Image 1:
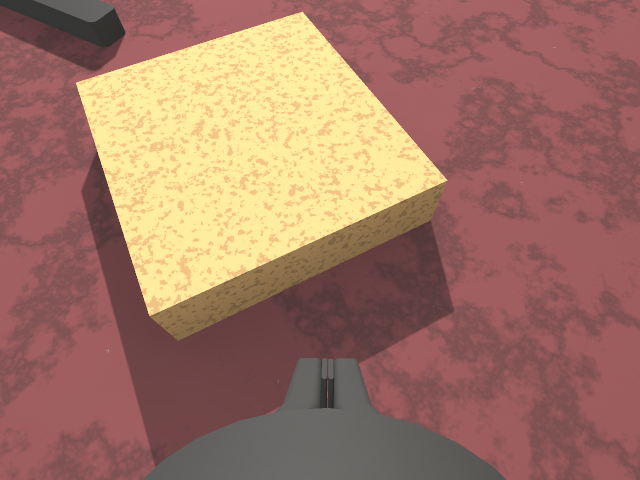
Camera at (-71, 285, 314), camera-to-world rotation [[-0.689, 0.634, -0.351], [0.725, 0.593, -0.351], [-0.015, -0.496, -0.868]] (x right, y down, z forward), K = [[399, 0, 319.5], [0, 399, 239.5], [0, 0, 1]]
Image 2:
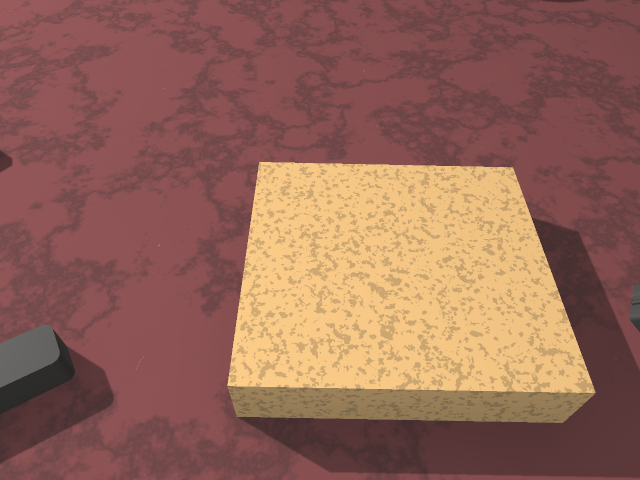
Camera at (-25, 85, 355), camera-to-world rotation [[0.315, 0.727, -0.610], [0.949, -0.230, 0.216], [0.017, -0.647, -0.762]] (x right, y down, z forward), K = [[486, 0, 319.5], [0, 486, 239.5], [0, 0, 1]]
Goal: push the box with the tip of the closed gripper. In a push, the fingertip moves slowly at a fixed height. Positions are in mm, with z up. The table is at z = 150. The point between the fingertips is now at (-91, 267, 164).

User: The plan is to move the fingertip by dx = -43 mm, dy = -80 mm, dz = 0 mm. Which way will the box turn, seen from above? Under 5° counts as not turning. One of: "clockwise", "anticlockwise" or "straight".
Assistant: straight

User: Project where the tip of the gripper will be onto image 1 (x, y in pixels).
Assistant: (265, 188)

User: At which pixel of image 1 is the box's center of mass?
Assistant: (250, 150)
